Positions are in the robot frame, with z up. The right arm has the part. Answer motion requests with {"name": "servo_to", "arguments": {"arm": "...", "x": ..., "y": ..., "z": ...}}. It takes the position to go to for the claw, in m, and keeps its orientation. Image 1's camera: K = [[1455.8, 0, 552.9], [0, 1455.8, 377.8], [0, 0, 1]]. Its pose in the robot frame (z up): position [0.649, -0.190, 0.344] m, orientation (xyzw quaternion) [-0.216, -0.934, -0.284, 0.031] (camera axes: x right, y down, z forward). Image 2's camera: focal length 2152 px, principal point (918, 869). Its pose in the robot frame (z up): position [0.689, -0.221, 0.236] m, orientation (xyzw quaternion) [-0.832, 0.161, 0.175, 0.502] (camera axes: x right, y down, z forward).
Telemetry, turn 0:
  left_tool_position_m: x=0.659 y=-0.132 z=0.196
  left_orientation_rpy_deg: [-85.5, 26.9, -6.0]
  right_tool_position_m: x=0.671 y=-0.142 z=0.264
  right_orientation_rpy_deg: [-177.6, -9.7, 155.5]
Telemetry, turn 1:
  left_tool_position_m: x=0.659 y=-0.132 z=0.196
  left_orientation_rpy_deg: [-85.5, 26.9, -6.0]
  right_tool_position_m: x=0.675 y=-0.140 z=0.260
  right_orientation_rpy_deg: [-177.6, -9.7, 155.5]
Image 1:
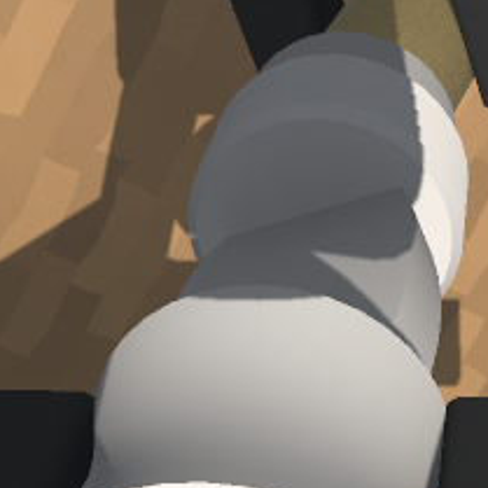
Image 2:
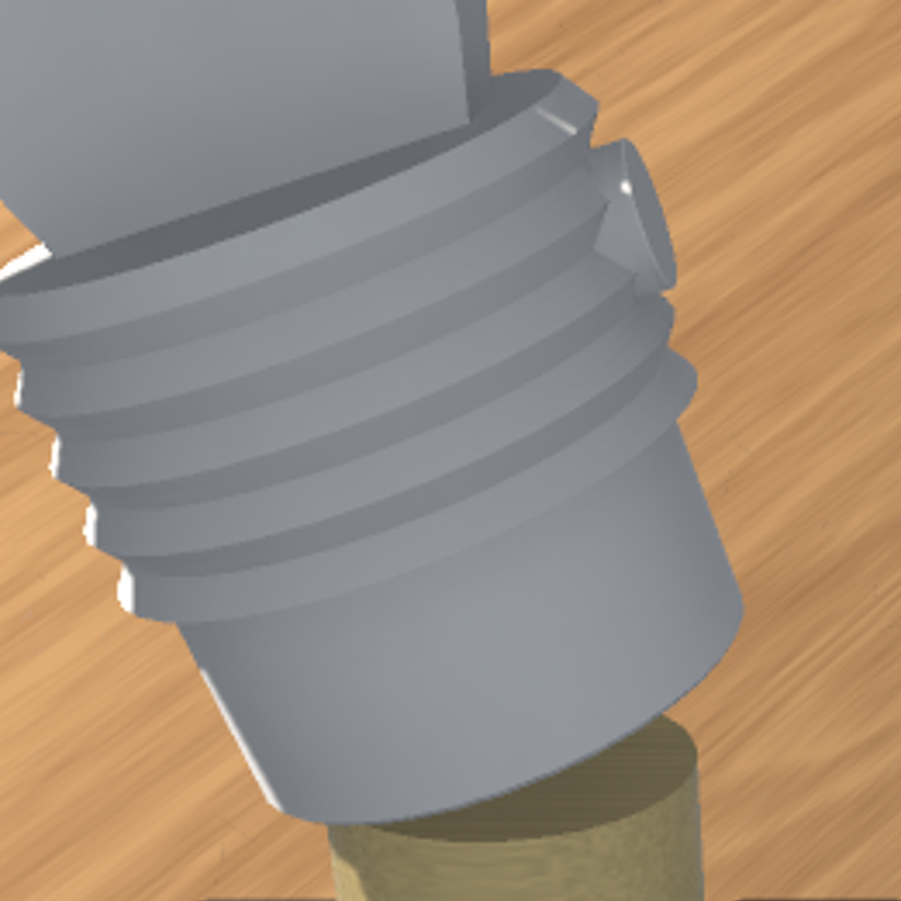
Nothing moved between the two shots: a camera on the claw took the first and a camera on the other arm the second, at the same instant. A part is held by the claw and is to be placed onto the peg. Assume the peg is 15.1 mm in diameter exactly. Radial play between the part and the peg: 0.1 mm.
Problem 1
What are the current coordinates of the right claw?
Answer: x=0.675 y=-0.140 z=0.260
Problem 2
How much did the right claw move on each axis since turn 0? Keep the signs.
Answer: x=0.004 y=0.002 z=-0.004
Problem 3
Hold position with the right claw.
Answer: {"name": "servo_to", "arguments": {"arm": "right", "x": 0.675, "y": -0.140, "z": 0.260}}
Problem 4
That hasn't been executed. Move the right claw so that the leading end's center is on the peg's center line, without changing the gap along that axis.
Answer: {"name": "servo_to", "arguments": {"arm": "right", "x": 0.675, "y": -0.140, "z": 0.260}}
